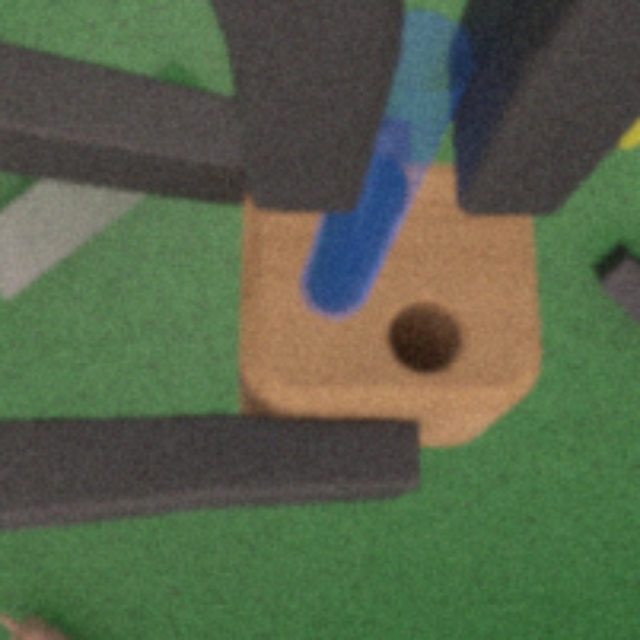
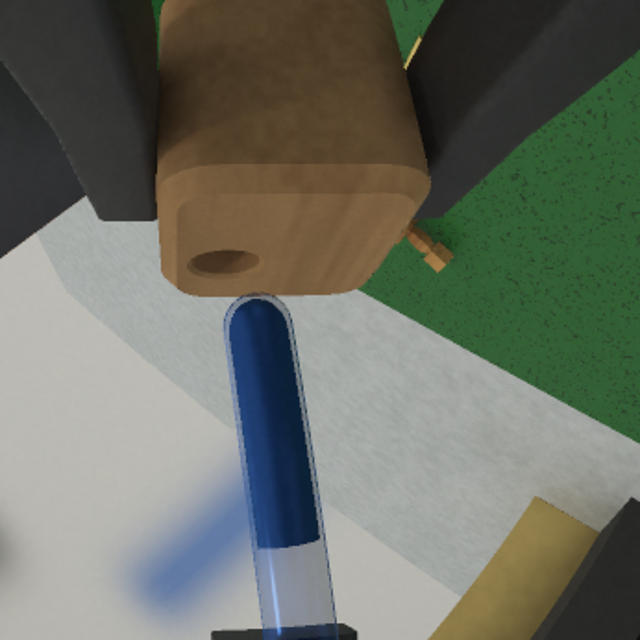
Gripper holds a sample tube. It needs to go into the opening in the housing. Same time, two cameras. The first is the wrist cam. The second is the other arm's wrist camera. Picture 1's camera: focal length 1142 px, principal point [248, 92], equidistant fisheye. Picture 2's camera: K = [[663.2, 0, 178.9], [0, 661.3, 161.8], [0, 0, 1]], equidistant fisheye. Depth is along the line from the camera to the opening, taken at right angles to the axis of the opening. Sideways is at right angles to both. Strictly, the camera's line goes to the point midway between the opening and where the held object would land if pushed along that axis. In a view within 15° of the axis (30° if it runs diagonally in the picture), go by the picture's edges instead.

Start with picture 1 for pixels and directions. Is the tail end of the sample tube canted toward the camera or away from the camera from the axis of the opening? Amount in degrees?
Away, 8°

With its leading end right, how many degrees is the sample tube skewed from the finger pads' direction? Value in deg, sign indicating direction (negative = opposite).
-4

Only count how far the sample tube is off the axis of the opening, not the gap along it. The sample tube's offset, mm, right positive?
-13 mm

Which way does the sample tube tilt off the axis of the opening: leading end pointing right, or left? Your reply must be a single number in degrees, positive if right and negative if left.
-1

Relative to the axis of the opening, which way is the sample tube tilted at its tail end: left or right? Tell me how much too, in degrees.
Right, 1°
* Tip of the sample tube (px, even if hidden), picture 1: [328, 298]
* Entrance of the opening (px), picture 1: [426, 335]
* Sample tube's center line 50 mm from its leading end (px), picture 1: [420, 67]
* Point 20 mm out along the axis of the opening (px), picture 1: [454, 291]
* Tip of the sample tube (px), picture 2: [252, 294]
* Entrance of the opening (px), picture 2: [225, 265]
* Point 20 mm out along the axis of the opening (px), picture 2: [229, 403]
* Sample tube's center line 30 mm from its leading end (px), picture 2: [289, 545]
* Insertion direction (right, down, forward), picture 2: [0.00, -0.86, 0.52]
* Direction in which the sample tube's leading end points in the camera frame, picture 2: [-0.11, -0.89, 0.45]
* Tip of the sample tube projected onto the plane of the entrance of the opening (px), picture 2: [249, 224]
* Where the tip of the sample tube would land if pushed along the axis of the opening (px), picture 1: [323, 318]
